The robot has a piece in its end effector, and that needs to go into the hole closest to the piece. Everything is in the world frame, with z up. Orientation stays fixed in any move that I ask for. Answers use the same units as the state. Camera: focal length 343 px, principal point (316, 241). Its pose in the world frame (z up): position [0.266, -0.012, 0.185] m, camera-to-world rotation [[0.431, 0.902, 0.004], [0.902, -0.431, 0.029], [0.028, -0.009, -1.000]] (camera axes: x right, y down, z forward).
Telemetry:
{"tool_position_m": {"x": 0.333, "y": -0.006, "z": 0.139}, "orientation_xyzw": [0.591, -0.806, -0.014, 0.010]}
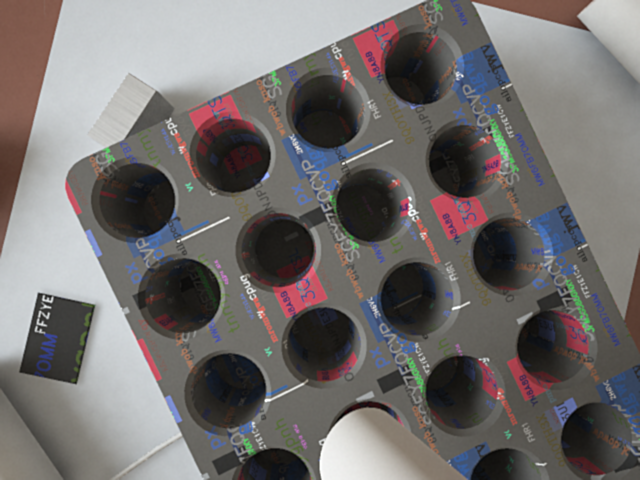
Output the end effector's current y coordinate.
-0.006 m
